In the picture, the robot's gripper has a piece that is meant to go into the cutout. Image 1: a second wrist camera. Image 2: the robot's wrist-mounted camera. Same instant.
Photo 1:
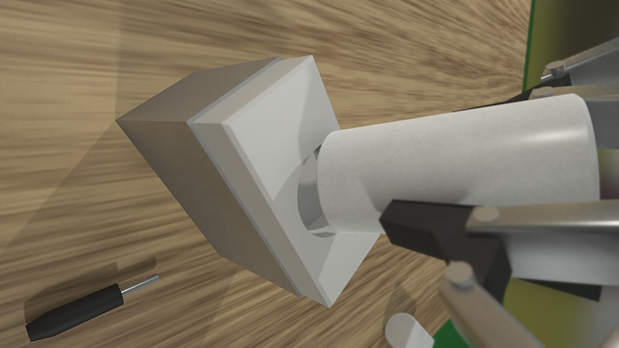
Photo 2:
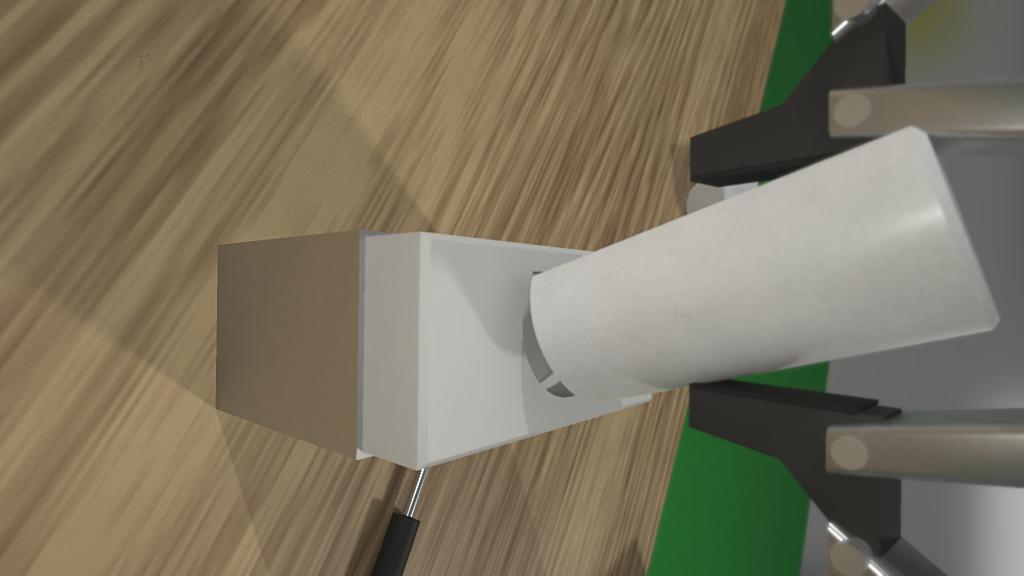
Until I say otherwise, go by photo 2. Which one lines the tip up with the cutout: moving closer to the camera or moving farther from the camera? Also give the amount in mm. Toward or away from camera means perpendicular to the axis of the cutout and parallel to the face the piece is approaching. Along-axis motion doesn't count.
5.0 mm farther
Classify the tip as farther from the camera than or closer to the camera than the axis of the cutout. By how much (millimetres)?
5.0 mm closer
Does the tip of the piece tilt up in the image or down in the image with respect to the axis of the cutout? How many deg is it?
17° down
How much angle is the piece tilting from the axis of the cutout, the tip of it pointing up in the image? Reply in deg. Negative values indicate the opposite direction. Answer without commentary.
-17
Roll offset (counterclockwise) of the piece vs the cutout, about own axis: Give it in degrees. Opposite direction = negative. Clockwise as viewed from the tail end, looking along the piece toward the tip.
1
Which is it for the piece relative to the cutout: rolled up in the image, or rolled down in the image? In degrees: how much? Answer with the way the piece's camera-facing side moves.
1° down
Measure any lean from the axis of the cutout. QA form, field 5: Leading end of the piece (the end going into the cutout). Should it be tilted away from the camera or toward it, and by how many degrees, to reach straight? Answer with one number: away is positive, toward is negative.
-2°
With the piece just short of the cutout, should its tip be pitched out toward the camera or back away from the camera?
Out toward the camera
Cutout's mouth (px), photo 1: (332, 189)
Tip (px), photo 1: (339, 181)
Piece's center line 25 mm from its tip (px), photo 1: (410, 176)
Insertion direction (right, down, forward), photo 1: [-0.71, -0.12, 0.69]
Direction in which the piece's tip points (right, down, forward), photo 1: [-0.85, 0.07, 0.52]
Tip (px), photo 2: (580, 322)
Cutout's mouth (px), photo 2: (571, 318)
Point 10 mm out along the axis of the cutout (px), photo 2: (609, 320)
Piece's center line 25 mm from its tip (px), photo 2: (684, 290)
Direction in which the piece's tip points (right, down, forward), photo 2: [-0.72, 0.28, 0.64]
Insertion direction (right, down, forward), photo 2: [-0.75, -0.01, 0.66]
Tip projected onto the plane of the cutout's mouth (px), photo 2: (559, 321)
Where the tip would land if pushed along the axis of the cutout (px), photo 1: (327, 179)
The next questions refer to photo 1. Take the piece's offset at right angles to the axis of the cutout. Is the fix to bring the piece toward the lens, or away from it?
Away from the lens, 4.0 mm.
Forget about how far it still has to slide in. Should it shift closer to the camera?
No
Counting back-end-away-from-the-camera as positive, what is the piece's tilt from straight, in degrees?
11 degrees
